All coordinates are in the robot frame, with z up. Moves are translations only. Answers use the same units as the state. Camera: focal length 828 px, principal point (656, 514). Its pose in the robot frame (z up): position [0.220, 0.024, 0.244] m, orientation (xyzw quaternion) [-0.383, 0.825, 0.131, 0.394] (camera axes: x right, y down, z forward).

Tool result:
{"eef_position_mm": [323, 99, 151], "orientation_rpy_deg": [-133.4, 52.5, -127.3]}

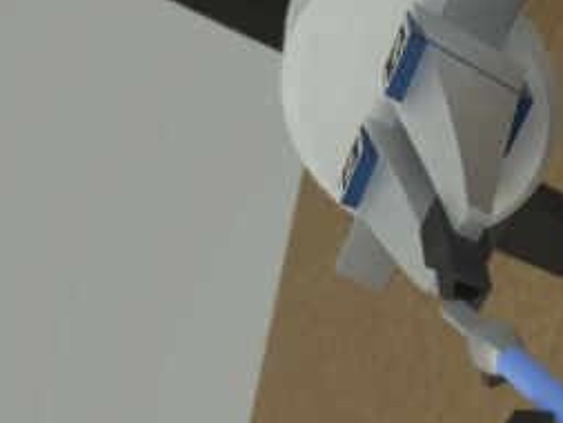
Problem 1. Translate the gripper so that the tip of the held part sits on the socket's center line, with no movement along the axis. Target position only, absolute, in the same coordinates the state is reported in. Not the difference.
[322, 97, 148]
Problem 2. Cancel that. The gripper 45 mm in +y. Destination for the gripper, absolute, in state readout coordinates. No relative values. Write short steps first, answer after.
Now at [323, 99, 151]
Move by [0, 45, 0]
x: 323 + 0 = 323
y: 99 + 45 = 144
z: 151 + 0 = 151
Answer: [323, 144, 151]
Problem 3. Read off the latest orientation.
[-133.4, 52.5, -127.3]
